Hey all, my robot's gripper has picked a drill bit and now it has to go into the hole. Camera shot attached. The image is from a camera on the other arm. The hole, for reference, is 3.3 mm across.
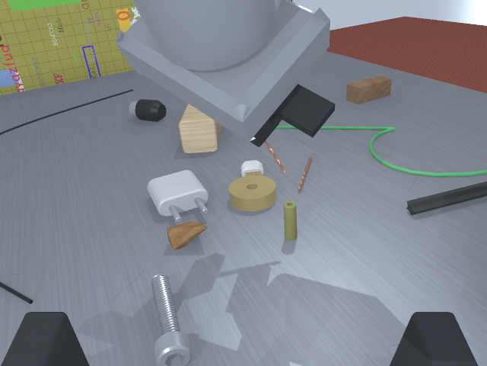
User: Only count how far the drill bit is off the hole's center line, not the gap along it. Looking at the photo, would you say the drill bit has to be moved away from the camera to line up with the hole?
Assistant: No
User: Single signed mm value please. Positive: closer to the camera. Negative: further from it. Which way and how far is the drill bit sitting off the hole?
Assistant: -2
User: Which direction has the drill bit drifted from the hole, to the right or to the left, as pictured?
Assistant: It has drifted to the left.
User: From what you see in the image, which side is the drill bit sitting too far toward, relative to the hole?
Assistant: The left
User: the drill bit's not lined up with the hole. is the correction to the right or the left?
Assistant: to the right
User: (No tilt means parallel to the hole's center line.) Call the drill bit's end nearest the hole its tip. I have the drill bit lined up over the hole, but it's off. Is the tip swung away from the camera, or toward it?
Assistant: Toward the camera.
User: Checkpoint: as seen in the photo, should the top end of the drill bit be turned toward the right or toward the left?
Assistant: right
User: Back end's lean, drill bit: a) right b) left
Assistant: b
